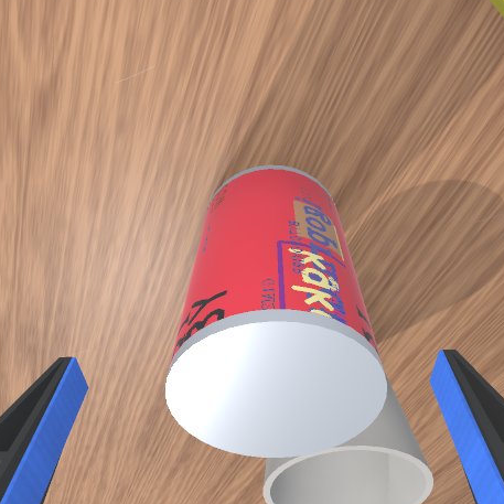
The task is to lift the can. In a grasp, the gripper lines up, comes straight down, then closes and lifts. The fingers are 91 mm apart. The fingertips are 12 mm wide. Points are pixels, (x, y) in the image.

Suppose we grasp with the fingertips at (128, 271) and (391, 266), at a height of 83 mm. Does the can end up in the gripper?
No.
